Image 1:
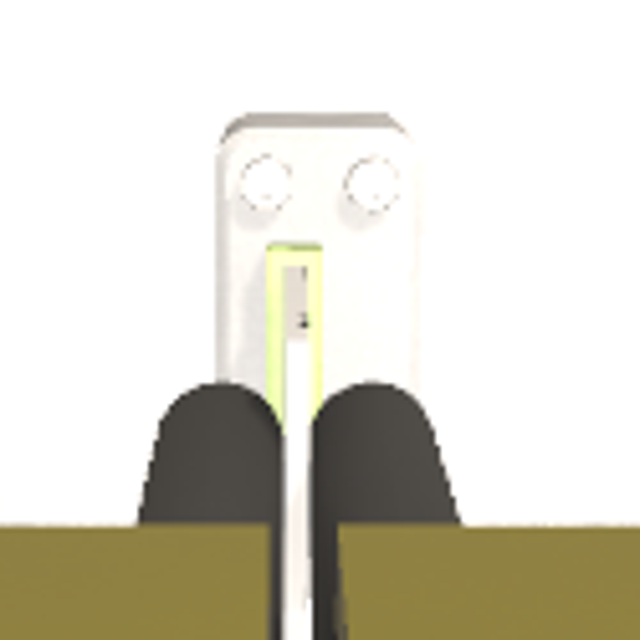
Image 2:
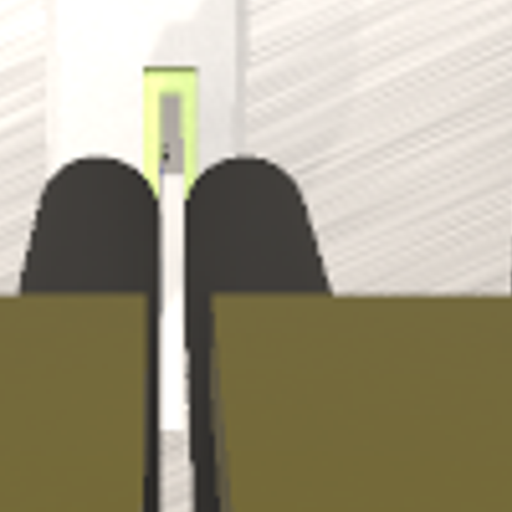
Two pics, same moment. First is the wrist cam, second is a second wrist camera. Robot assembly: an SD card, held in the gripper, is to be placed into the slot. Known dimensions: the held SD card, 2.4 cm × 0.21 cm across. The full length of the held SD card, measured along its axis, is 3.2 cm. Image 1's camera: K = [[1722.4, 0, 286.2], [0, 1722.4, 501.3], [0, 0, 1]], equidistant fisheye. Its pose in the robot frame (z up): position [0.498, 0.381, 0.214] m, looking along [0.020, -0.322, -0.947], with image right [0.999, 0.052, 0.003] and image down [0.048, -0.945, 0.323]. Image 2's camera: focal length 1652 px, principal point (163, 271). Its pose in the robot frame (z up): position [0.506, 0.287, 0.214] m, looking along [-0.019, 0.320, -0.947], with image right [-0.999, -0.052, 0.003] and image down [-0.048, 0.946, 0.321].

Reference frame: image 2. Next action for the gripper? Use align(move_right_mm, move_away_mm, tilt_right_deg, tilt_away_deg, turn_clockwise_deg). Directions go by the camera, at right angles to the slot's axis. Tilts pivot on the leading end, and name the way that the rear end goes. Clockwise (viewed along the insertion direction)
align(0.0, -0.2, 0, 0, 0)
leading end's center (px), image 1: (293, 383)
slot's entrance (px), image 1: (293, 384)
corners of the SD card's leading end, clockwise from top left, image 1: (283, 266), (305, 266), (303, 495), (283, 495)
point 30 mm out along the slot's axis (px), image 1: (296, 475)
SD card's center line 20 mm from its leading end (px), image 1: (295, 439)
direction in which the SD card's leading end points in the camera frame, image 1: [0.00, -0.32, 0.95]
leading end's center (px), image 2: (169, 204)
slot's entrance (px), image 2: (169, 201)
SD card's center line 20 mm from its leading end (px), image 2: (171, 263)
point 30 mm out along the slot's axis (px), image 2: (171, 296)
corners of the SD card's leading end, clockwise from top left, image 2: (160, 93), (180, 93), (178, 309), (159, 309)
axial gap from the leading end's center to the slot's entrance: 0.2 mm
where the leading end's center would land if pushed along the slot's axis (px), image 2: (169, 203)
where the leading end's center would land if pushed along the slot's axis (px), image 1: (293, 382)
